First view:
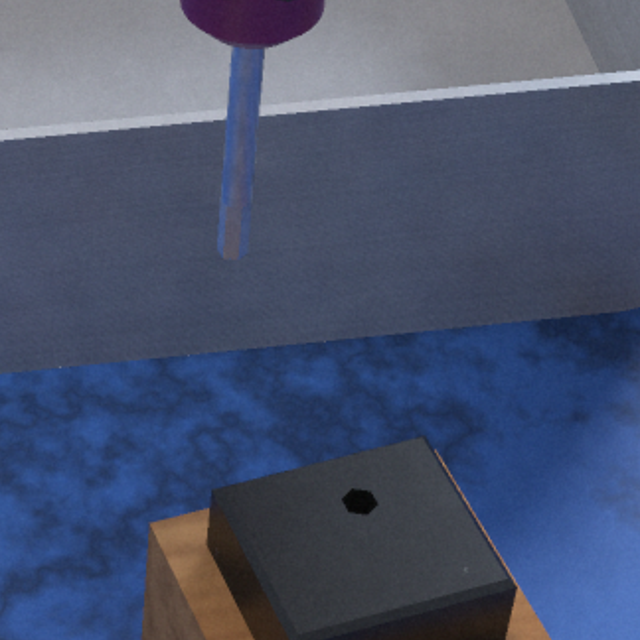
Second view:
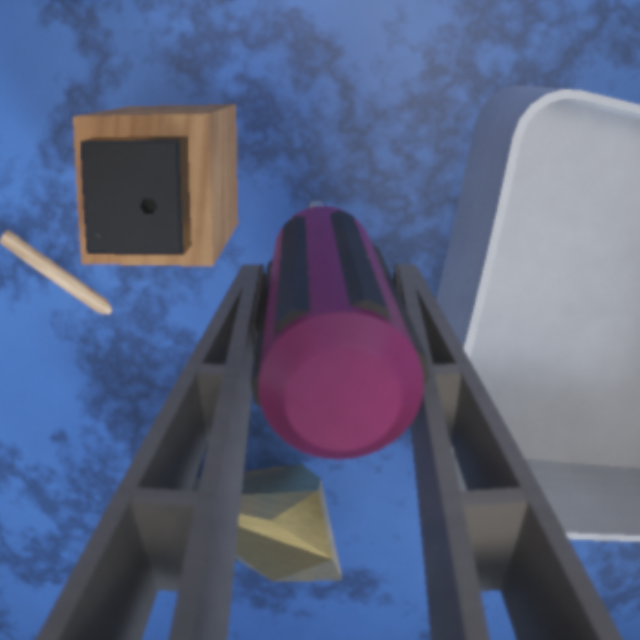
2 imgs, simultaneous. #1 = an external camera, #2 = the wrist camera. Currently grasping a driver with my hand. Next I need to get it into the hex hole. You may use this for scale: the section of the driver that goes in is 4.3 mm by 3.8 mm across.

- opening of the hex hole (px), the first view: [359, 501]
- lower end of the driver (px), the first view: [232, 252]
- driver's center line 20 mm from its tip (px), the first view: [240, 141]
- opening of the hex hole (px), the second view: [148, 205]
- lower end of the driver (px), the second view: [316, 208]
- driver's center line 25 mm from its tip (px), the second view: [319, 231]
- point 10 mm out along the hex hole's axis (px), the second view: [138, 213]
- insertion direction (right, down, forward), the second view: [0.00, -0.18, 0.98]
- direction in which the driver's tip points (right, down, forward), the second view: [-0.04, -0.19, 0.98]
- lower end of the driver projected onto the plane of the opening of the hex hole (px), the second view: [317, 204]
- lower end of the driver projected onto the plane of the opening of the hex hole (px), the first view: [229, 277]
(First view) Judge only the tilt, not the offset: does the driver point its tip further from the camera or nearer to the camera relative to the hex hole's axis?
nearer
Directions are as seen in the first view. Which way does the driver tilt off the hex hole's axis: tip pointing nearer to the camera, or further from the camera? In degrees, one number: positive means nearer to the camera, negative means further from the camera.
3
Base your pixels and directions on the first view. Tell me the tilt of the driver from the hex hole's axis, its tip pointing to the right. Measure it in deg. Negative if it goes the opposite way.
1
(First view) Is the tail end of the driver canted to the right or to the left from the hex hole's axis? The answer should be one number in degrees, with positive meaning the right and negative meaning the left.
-1
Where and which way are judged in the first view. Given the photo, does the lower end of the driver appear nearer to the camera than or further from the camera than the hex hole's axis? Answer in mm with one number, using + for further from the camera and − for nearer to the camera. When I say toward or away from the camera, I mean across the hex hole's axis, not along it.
38.8
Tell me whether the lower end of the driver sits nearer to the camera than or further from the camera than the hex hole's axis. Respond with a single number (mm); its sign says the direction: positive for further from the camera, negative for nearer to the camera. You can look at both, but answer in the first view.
38.8
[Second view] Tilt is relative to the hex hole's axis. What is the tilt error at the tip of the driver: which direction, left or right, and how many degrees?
Left, 3°
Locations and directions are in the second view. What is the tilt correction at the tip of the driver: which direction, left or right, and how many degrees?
Right, 3°
